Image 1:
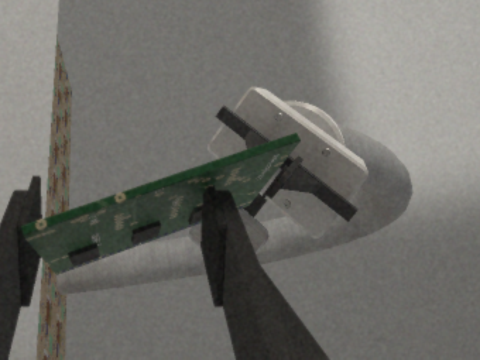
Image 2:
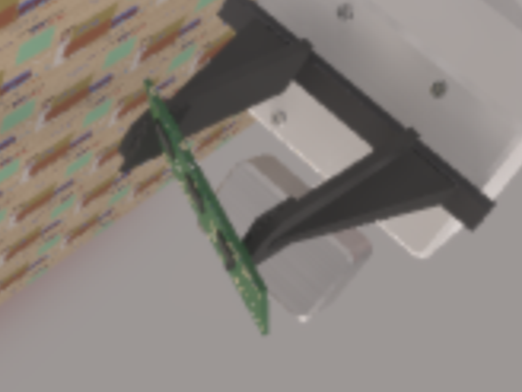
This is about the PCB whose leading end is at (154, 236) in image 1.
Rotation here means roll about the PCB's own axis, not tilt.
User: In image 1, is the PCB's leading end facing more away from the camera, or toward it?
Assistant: away
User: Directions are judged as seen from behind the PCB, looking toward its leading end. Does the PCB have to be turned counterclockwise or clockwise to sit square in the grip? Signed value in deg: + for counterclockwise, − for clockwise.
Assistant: -18
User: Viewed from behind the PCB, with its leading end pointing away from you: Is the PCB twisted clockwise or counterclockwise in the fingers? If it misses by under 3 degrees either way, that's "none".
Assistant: counterclockwise
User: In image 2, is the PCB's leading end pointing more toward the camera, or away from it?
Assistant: toward
